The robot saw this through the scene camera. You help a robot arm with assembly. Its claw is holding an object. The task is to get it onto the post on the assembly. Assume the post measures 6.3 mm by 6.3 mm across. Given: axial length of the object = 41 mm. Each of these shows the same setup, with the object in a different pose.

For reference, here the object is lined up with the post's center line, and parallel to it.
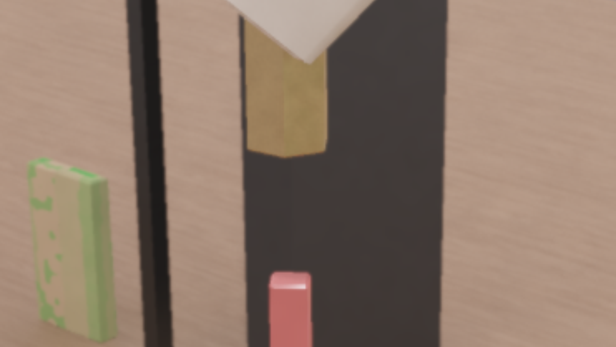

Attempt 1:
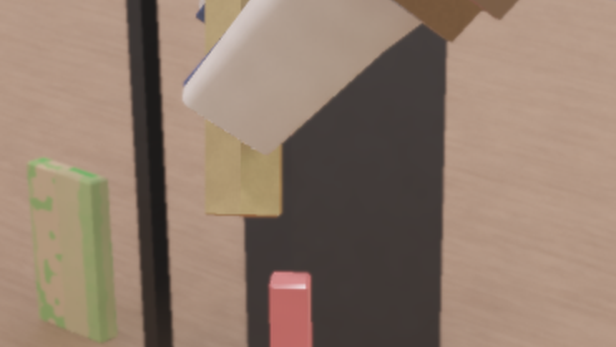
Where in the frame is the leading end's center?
(243, 215)
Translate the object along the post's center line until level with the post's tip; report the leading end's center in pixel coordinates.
(244, 260)
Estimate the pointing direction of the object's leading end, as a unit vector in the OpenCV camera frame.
[-0.02, 1.00, 0.07]
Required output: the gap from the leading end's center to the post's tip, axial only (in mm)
8.3 mm

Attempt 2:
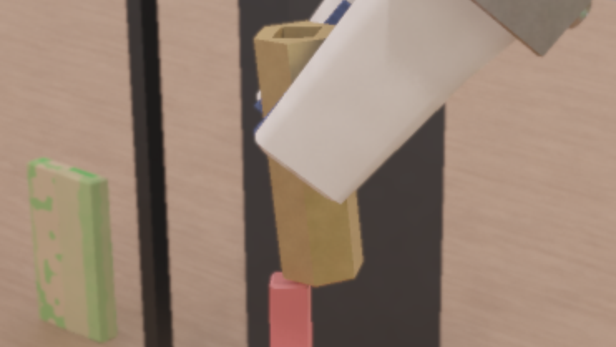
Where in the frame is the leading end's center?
(323, 270)
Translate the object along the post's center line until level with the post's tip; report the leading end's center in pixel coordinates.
(323, 278)
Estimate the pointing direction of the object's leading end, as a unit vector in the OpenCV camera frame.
[0.02, 0.91, 0.41]
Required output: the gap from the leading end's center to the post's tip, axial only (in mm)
1.3 mm

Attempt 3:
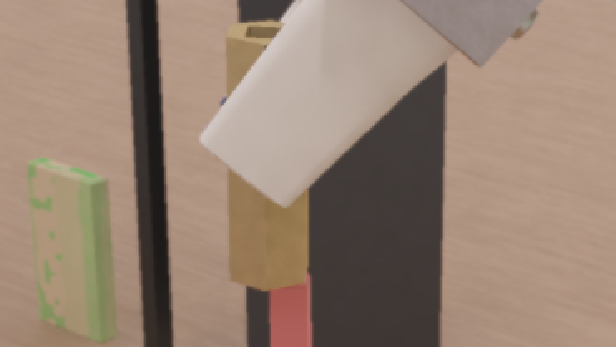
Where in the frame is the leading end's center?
(269, 274)
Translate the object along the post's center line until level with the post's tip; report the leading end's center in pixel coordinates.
(269, 284)
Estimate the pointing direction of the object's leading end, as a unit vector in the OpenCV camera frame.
[-0.09, 0.91, 0.41]
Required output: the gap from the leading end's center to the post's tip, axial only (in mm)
1.9 mm

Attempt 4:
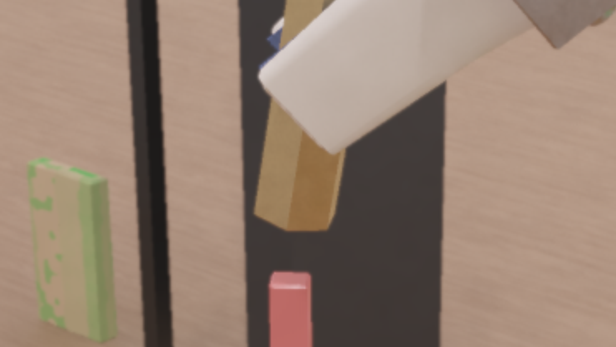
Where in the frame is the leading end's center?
(294, 215)
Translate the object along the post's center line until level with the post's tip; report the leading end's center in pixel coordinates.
(295, 273)
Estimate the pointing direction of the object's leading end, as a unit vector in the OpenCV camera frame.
[-0.24, 0.88, 0.41]
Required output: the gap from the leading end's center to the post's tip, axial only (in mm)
10.6 mm

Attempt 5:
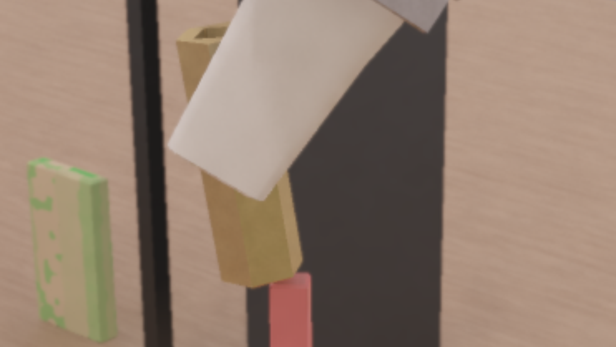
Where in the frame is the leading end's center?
(262, 272)
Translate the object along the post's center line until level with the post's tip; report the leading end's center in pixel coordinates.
(262, 277)
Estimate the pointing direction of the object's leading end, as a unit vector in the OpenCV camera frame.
[0.07, 0.91, 0.41]
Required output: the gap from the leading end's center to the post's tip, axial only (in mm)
1.0 mm

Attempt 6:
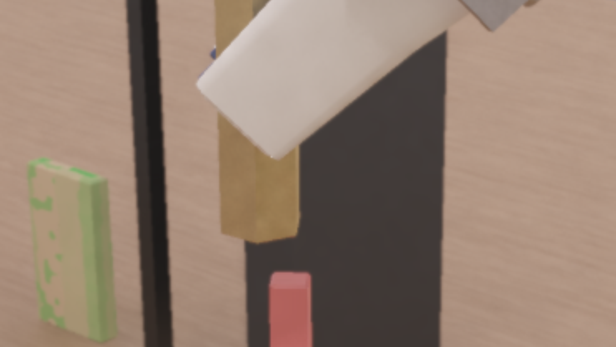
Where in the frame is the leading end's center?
(260, 227)
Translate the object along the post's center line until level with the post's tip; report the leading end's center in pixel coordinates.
(261, 278)
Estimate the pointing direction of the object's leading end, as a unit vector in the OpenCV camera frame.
[-0.09, 0.90, 0.43]
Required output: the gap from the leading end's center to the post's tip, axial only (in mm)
9.2 mm

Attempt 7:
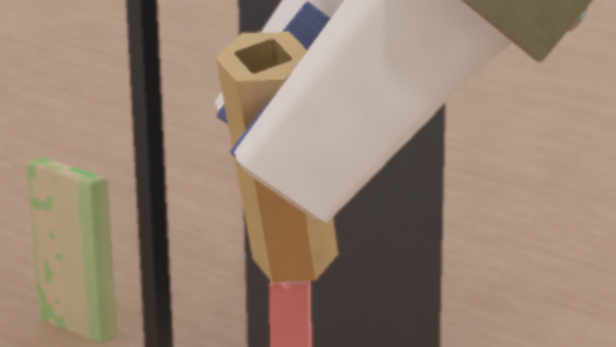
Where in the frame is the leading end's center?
(295, 257)
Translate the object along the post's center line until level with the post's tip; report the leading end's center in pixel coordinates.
(296, 279)
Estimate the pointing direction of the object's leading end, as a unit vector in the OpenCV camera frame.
[-0.03, 0.72, 0.70]
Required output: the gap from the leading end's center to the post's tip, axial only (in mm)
4.0 mm
